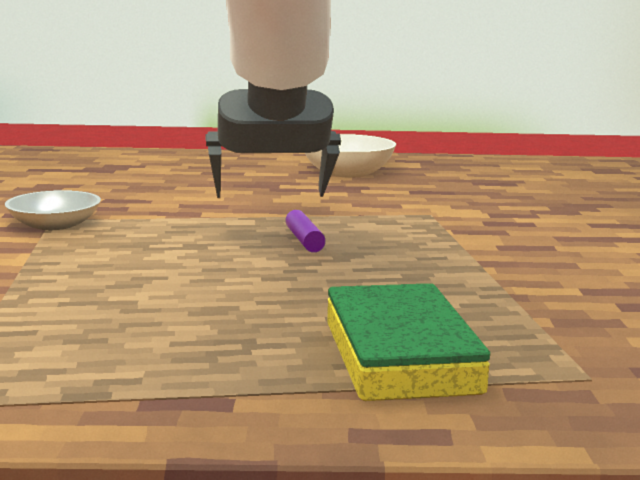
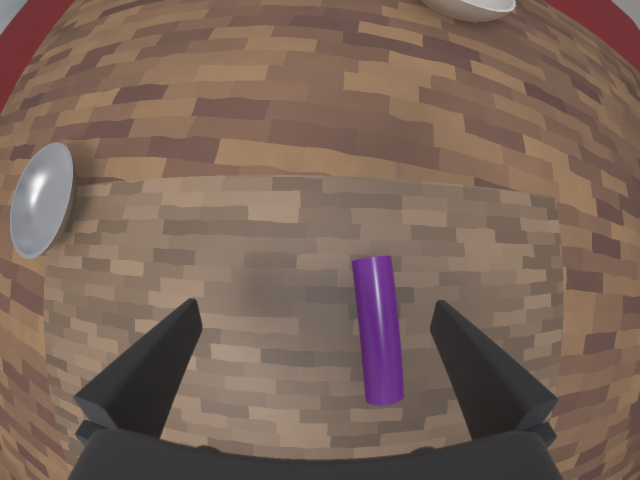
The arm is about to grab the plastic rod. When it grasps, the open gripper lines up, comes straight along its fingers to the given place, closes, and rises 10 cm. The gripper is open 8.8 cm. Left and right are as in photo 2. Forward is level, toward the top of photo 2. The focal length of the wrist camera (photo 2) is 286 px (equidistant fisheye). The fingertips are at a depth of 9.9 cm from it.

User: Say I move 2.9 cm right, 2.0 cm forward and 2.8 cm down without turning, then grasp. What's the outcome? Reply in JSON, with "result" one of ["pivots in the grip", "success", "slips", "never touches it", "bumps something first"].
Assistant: {"result": "success"}

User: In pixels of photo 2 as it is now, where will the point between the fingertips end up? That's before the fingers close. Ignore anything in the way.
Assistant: (378, 268)
